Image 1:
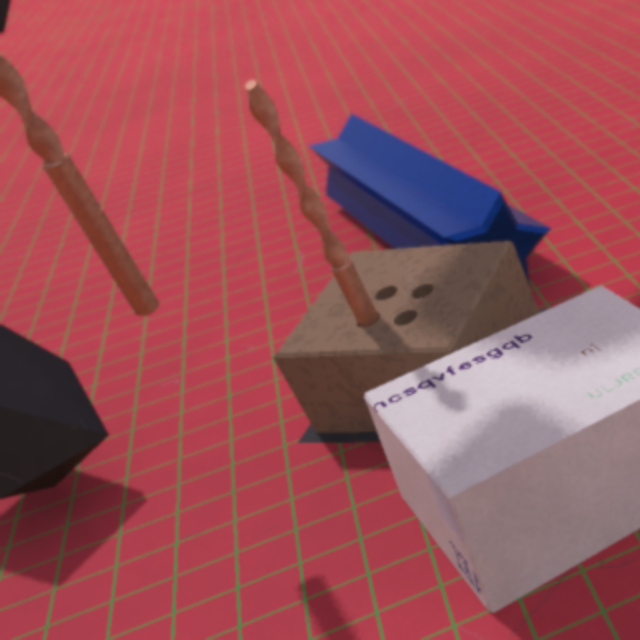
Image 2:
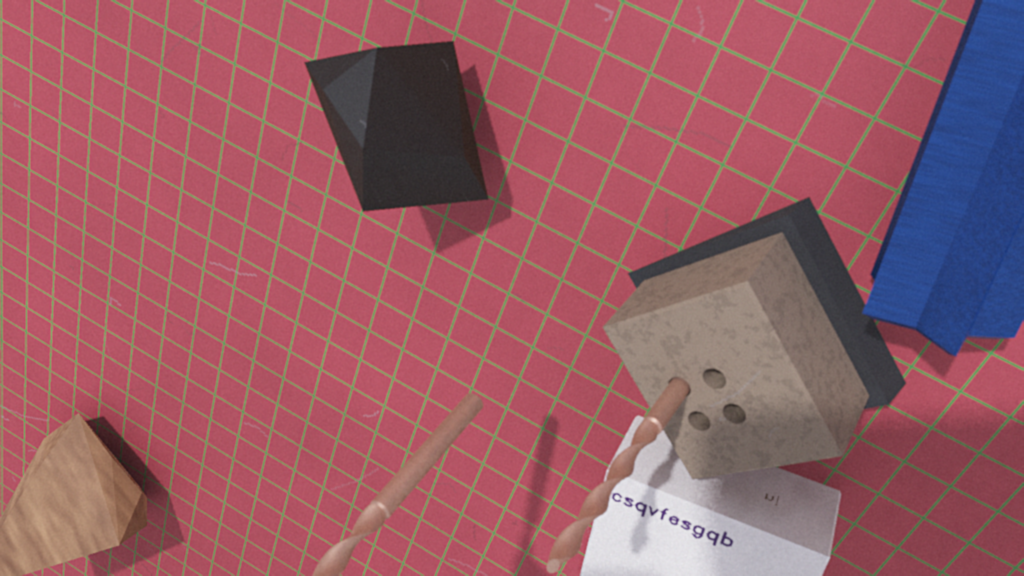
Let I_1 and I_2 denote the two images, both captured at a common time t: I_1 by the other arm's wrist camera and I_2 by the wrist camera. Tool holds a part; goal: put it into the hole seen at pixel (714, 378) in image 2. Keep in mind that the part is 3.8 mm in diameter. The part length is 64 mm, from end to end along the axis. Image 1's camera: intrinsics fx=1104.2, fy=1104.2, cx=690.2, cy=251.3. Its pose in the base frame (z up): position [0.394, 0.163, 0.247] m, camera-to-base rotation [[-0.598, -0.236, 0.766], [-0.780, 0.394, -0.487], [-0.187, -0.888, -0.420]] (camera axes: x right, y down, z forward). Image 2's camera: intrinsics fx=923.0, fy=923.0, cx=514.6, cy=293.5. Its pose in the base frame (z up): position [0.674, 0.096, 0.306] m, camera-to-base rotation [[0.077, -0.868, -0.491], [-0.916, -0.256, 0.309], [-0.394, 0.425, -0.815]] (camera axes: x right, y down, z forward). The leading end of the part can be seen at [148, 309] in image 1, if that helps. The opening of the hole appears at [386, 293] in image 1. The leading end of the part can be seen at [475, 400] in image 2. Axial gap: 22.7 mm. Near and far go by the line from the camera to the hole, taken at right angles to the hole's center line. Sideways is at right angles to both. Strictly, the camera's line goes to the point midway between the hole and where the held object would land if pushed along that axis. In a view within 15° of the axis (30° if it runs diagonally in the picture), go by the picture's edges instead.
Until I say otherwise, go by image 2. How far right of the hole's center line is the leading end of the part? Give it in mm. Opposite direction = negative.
-30
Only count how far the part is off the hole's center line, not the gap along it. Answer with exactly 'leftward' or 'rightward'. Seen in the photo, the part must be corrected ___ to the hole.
rightward
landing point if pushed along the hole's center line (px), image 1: [215, 414]
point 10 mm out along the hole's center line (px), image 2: [693, 410]
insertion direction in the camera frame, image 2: [0.51, -0.47, 0.71]
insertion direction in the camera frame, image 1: [0.22, 0.80, 0.55]
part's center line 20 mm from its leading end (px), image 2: [410, 475]
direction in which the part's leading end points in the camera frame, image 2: [0.51, -0.54, 0.67]
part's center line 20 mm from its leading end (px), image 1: [84, 207]
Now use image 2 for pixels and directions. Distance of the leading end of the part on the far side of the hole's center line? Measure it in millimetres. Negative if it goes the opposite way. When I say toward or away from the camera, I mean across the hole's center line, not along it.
20
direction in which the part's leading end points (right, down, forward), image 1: [0.17, 0.78, 0.60]
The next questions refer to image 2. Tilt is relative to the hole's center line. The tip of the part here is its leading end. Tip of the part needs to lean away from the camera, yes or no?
Yes
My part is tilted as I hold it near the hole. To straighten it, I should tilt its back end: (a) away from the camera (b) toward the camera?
b
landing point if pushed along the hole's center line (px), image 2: [538, 335]
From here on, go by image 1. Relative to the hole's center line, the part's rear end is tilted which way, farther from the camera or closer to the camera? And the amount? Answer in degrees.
4 degrees closer
